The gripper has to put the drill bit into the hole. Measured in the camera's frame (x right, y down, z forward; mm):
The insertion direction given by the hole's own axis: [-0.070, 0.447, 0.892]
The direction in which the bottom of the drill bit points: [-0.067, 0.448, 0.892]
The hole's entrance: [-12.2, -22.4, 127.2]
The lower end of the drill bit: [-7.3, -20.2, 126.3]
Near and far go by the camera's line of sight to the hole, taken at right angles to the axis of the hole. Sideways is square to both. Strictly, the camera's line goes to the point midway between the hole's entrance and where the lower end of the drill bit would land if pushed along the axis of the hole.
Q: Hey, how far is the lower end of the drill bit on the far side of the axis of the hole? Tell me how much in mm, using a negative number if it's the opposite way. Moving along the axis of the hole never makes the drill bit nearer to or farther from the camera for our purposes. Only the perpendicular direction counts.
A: -3

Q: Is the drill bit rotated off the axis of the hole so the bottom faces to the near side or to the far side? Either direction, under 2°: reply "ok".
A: ok

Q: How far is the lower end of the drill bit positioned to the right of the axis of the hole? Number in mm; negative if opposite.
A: 5

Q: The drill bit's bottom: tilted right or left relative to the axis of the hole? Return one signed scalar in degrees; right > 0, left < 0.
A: 0
